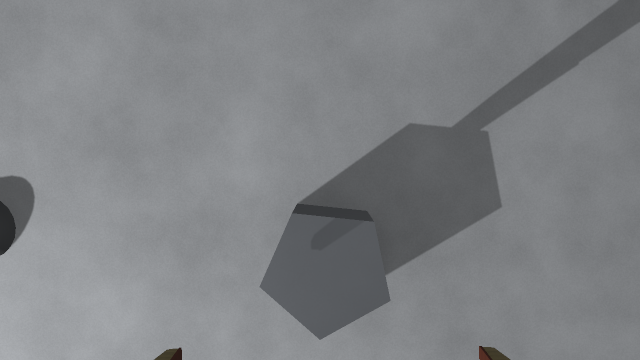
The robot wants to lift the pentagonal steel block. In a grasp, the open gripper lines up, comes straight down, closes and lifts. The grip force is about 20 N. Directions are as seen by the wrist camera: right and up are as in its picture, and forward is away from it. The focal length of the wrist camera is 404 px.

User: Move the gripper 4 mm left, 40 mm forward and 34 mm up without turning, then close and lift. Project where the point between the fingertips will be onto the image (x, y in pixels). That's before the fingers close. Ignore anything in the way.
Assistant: (317, 241)

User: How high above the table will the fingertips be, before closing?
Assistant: 15 mm

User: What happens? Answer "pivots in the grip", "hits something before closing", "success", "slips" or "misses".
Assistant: success

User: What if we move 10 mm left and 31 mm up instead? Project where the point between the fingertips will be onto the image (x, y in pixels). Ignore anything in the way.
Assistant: (301, 268)

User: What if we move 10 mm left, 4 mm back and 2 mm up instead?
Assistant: (300, 351)
